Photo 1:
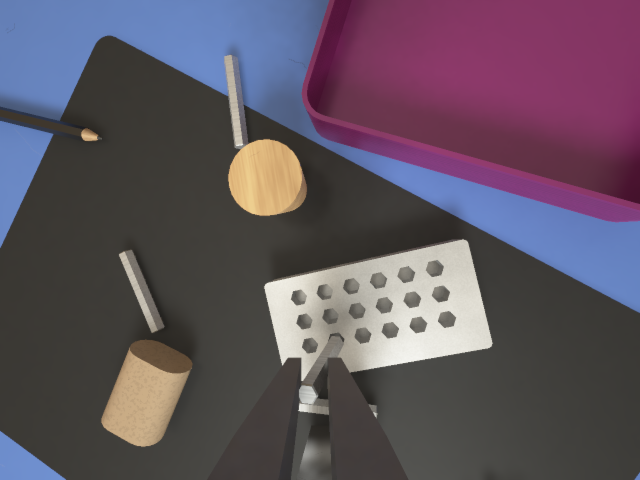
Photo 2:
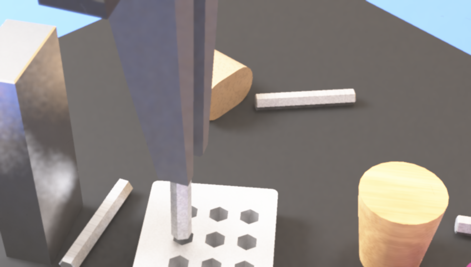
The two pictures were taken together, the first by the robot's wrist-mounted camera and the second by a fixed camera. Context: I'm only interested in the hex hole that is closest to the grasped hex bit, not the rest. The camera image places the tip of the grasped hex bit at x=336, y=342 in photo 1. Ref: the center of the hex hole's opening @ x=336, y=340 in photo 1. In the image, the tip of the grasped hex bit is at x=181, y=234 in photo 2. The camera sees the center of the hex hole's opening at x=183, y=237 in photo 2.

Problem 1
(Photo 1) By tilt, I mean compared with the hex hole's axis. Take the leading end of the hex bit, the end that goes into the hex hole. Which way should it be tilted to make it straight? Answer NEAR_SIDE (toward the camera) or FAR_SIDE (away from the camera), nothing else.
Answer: FAR_SIDE
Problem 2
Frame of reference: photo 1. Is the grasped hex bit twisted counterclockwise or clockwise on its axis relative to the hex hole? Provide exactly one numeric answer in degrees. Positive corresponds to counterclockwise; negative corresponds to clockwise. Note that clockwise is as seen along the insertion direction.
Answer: -13
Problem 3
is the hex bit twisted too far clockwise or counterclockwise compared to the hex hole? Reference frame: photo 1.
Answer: clockwise
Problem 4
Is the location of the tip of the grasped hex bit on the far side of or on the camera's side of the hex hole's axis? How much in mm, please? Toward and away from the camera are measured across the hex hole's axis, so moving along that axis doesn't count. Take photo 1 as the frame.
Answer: far side, 0.7 mm
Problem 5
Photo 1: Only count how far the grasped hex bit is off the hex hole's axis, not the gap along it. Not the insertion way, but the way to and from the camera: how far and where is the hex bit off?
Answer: 0.7 mm too far from the camera
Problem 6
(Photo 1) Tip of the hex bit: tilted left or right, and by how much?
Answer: Right by 6°
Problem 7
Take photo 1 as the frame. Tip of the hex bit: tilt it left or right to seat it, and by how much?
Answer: Left by 6°
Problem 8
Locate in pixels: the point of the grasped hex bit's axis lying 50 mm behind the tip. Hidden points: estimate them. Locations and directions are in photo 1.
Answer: x=308, y=391
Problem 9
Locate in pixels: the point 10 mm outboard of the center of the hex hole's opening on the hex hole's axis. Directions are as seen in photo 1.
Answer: x=334, y=347
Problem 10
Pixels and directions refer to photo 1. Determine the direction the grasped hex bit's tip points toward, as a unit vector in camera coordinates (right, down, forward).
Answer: [0.25, -0.04, 0.97]
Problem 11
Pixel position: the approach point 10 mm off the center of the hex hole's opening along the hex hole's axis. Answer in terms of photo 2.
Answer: x=182, y=220
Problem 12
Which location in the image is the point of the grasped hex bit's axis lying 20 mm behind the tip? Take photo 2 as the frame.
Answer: x=180, y=195
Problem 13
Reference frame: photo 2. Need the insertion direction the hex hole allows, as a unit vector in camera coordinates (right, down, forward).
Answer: [-0.02, 0.76, 0.65]
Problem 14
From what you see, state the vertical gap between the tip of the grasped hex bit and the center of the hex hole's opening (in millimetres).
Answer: 1.5 mm
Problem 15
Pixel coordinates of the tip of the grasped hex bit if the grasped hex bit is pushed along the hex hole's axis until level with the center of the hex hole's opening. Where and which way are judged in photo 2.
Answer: x=181, y=236
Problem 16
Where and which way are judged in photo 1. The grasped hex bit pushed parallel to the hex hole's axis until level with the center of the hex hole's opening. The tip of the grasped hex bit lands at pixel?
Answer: x=336, y=342
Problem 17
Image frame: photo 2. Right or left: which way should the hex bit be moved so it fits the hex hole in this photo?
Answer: right
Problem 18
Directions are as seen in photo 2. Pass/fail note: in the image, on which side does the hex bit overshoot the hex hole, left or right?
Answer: Left
